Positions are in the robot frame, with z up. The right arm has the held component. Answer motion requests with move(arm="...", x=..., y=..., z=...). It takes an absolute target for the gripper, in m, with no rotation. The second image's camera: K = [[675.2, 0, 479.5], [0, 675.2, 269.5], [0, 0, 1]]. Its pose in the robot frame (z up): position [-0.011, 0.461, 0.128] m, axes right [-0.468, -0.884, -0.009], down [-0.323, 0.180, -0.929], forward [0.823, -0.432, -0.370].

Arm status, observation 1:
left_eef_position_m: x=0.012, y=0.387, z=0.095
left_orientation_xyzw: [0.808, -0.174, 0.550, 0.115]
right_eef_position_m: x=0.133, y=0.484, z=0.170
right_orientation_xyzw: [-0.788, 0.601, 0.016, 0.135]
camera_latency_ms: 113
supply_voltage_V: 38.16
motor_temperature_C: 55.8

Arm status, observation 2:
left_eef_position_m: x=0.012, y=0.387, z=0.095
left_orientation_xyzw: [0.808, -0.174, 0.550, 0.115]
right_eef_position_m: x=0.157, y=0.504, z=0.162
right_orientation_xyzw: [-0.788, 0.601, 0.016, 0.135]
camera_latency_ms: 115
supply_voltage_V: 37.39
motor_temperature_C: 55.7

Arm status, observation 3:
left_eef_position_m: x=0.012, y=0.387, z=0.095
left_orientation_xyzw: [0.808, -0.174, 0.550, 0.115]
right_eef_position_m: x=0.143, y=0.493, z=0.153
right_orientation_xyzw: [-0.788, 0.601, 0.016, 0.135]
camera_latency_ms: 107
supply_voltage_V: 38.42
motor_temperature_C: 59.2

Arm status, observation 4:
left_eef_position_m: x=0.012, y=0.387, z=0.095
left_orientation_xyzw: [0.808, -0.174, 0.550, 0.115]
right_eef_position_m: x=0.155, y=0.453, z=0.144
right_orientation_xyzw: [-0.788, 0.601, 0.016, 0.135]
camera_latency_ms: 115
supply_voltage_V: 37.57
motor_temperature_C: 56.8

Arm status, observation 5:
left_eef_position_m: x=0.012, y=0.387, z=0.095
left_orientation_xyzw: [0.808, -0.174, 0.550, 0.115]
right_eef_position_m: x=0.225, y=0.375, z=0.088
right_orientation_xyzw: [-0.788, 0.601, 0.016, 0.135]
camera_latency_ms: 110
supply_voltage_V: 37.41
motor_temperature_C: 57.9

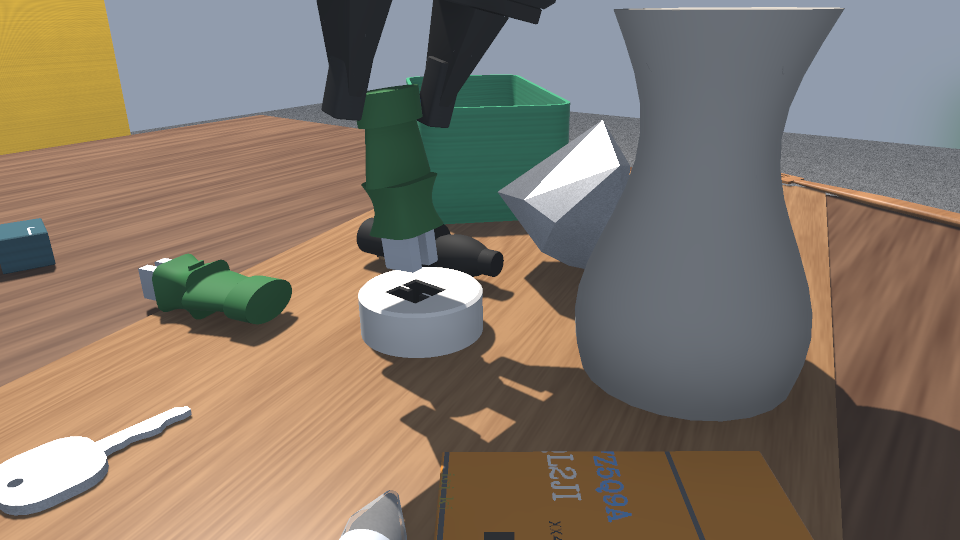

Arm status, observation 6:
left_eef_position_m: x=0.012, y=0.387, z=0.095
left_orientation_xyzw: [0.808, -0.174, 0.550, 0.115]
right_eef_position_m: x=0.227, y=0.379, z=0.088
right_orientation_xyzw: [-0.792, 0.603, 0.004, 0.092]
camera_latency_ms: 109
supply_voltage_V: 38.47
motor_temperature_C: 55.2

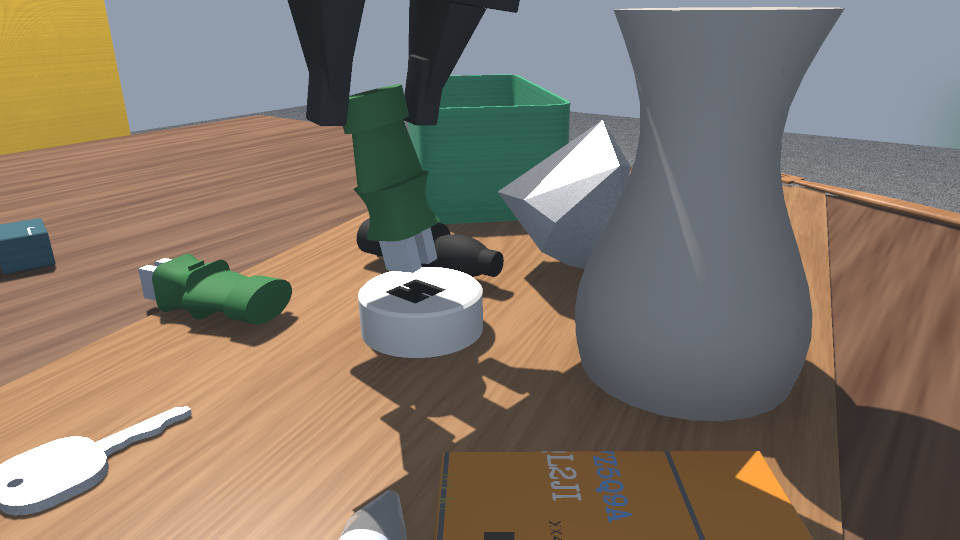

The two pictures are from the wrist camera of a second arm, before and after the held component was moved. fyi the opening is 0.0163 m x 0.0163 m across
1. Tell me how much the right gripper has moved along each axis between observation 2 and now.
x=0.070, y=-0.125, z=-0.074
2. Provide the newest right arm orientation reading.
[-0.792, 0.603, 0.004, 0.092]
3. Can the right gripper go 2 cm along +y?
move(arm="right", x=0.227, y=0.399, z=0.088)
